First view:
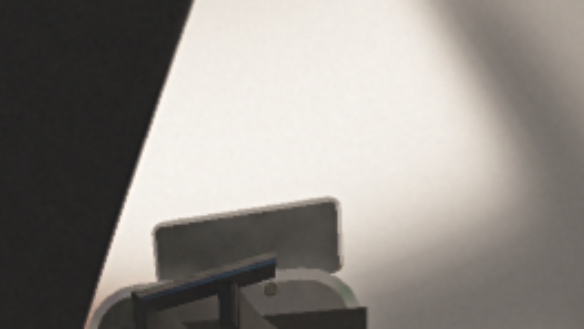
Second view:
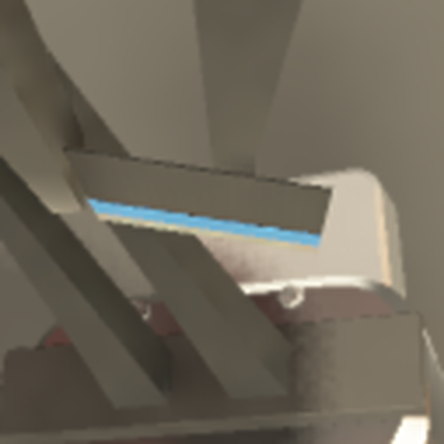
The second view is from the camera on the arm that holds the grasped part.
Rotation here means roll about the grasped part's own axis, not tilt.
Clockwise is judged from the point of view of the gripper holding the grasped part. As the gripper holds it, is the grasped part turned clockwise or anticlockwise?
clockwise
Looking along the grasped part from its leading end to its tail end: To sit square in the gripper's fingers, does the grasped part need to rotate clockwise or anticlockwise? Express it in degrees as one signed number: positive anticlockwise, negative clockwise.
-11.1
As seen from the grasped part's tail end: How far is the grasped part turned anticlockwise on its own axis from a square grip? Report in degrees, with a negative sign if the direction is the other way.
-11.1
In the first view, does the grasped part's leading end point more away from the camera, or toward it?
toward
